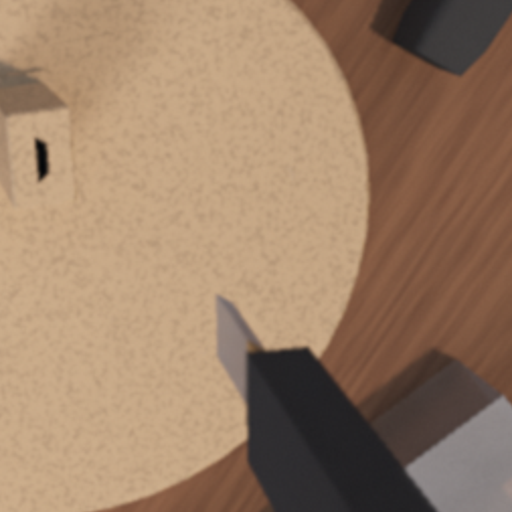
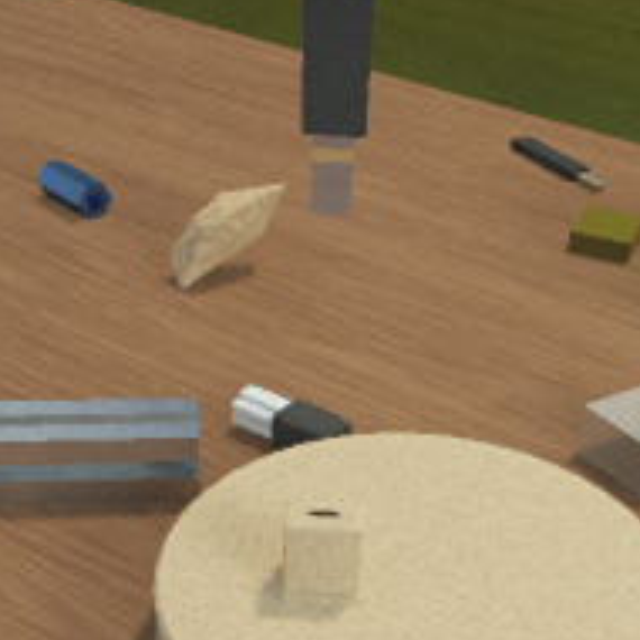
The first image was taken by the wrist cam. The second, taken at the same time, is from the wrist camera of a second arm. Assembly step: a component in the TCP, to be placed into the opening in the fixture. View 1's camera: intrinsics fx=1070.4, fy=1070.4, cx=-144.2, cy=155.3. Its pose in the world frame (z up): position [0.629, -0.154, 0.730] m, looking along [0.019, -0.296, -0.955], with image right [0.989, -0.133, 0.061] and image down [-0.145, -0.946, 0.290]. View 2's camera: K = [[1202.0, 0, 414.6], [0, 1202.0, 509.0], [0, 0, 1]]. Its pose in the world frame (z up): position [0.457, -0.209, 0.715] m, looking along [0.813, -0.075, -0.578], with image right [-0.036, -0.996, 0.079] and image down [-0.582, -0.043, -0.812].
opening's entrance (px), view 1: (42, 159)
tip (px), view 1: (224, 323)
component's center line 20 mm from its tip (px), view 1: (293, 429)
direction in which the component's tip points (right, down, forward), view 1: [0.03, -0.30, 0.95]
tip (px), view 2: (330, 213)
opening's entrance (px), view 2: (324, 513)
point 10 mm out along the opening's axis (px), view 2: (326, 474)
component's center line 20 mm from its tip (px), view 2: (335, 106)
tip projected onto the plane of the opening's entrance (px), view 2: (319, 501)
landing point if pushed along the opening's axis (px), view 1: (68, 147)
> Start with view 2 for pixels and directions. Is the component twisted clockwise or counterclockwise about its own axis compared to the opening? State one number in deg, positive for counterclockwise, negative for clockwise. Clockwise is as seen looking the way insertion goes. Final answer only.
-1
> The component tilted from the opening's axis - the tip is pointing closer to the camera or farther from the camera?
farther
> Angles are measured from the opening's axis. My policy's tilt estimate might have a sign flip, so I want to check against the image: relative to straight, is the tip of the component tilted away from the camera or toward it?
The tip is tilted away from the camera.
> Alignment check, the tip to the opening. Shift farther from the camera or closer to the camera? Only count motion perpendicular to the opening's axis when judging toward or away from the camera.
closer
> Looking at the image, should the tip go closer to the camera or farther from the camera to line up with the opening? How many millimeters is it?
4.4 mm closer
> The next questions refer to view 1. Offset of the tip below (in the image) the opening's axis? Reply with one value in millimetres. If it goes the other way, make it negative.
-1.9
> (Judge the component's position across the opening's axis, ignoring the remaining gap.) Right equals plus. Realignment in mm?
-4.1 mm
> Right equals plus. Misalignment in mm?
4.1 mm
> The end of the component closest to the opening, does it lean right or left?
It leans right.
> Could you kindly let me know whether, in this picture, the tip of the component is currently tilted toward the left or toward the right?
The tip is tilted toward the right.
